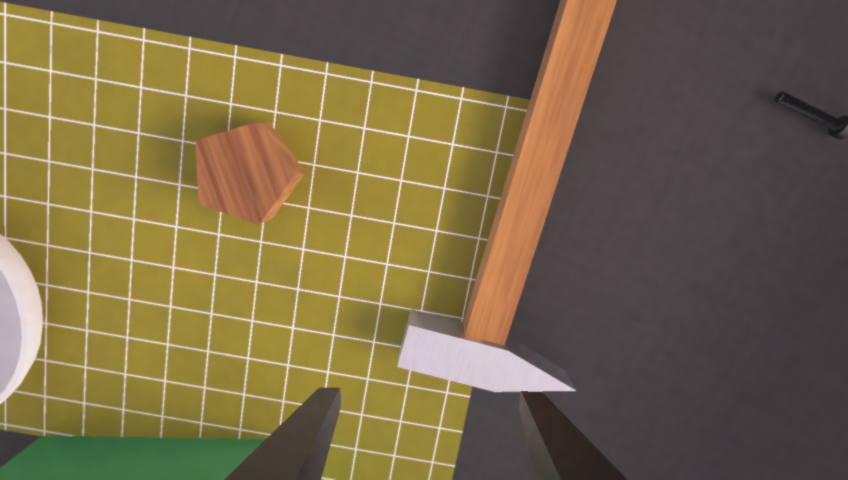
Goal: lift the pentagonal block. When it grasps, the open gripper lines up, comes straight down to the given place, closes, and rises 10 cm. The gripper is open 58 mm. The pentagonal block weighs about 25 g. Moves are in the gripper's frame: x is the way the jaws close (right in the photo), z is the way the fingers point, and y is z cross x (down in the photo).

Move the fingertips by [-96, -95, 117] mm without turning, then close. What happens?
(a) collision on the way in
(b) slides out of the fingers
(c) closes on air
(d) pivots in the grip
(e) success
c

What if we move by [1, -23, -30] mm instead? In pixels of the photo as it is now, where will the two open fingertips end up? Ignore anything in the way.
[321, 373] and [548, 377]

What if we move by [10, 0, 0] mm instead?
[370, 396] and [550, 400]
